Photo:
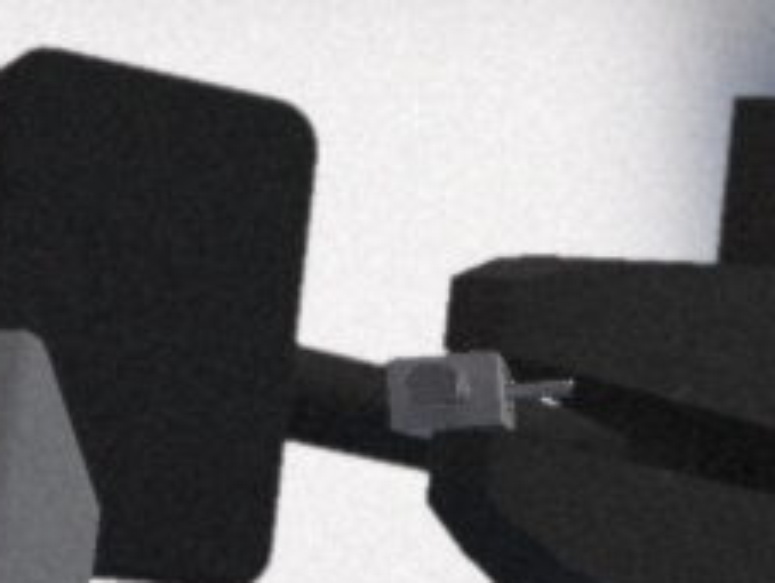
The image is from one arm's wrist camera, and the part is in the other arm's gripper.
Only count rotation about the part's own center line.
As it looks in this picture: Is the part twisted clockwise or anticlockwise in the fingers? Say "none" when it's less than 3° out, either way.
anticlockwise
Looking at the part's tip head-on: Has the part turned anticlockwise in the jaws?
yes
